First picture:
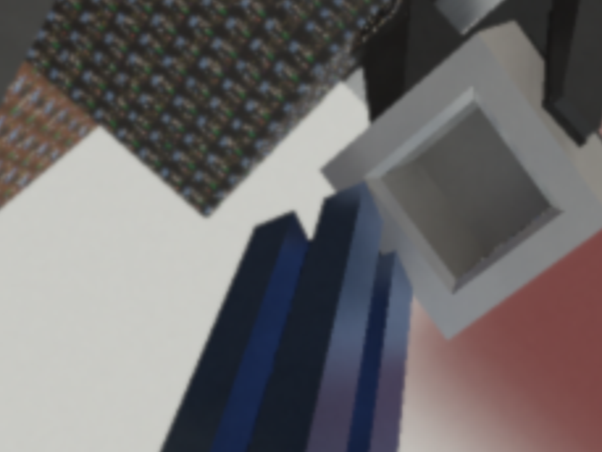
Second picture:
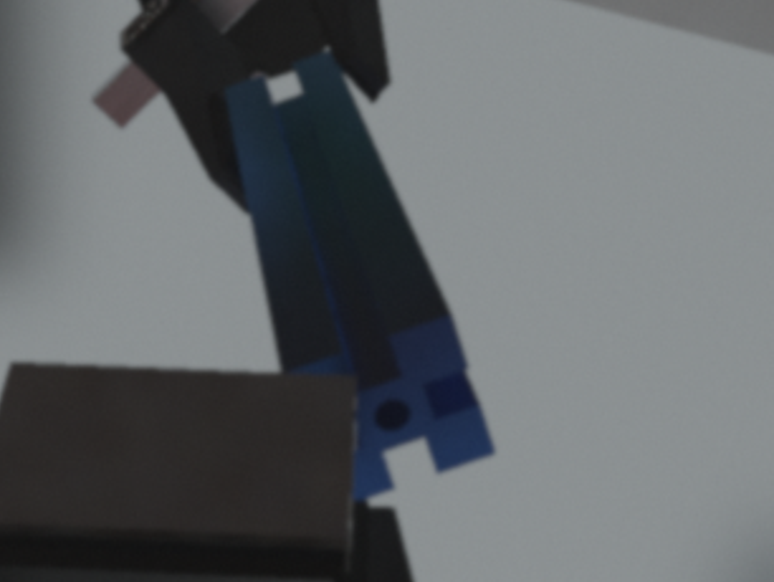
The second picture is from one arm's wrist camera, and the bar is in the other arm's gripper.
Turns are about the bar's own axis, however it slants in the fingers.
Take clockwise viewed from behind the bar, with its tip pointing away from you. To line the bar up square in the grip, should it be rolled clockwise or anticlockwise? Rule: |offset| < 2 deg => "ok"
clockwise
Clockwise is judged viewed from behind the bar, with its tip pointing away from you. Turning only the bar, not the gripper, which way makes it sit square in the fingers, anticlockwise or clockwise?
clockwise
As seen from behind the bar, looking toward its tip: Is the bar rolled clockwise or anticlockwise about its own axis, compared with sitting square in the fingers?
anticlockwise
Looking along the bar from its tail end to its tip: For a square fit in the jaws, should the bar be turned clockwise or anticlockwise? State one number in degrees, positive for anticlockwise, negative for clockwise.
-24
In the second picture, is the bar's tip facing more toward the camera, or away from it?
toward
